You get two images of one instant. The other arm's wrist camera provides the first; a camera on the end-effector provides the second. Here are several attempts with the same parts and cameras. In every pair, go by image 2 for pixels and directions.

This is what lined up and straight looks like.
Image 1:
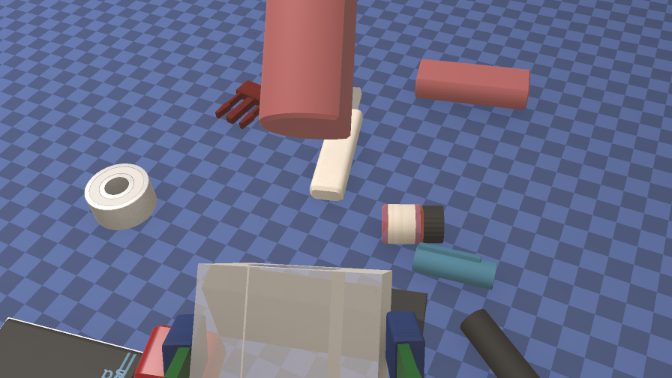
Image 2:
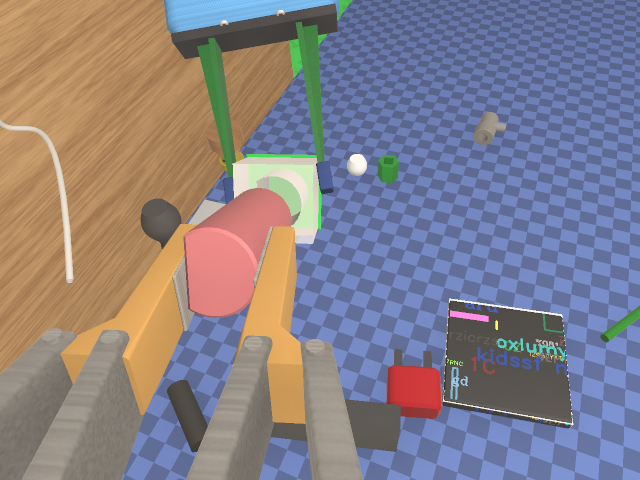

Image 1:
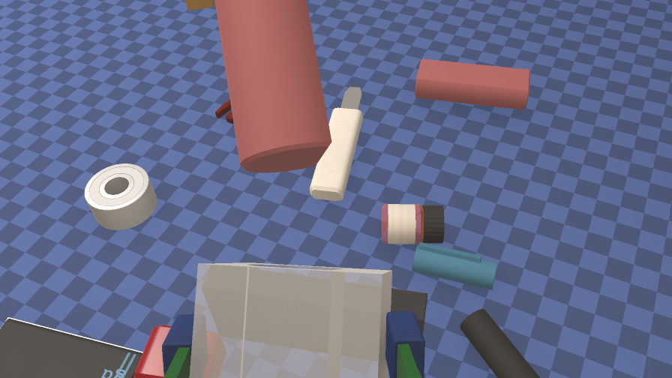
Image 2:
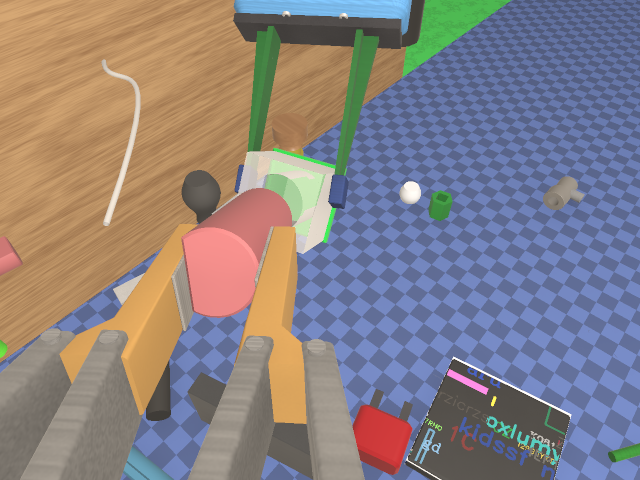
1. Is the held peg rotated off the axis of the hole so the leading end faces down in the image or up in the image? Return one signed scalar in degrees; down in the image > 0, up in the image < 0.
-8

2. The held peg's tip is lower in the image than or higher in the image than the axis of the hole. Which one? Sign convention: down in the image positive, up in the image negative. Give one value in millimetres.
5.5

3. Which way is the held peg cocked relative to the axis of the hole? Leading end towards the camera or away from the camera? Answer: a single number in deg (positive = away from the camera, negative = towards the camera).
11

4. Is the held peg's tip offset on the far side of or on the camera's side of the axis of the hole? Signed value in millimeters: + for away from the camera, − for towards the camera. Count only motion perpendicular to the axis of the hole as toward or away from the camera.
-2.9
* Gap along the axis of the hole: 29.5 mm
